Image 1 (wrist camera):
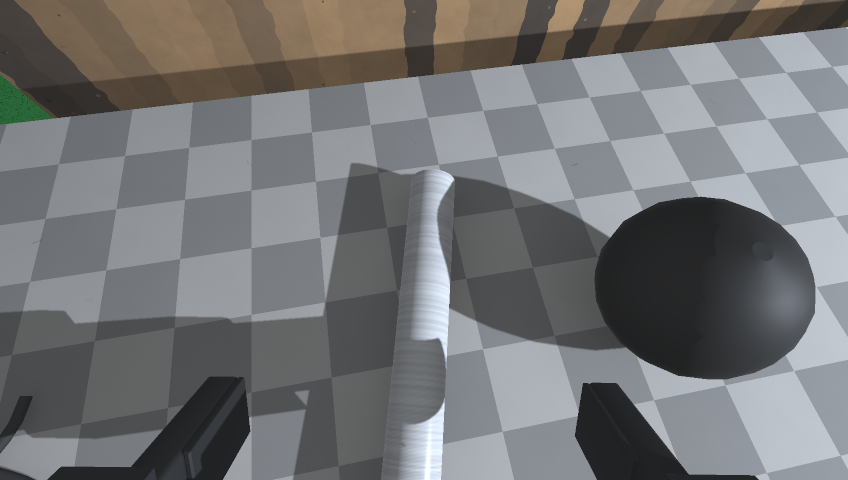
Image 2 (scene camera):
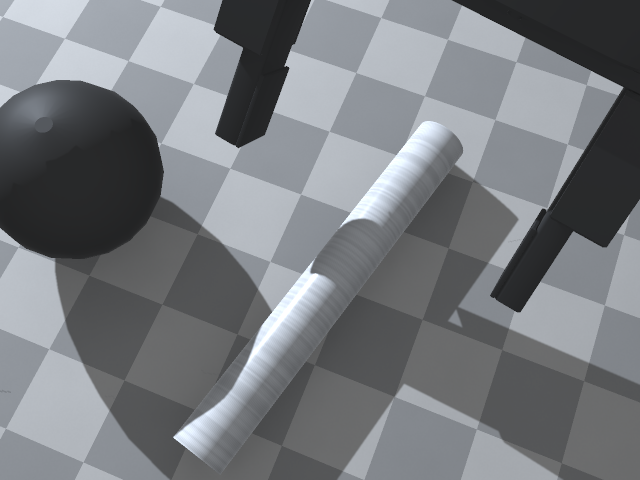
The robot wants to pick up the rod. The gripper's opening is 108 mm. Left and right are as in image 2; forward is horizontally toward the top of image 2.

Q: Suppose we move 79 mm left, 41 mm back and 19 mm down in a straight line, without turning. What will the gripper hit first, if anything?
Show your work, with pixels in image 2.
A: Path of the gripper's tip: (369, 210) to (161, 329)
Height above the table: 43 mm to 24 mm
After 28 mm, a finger hits the ball at (152, 169).
Answer: The ball
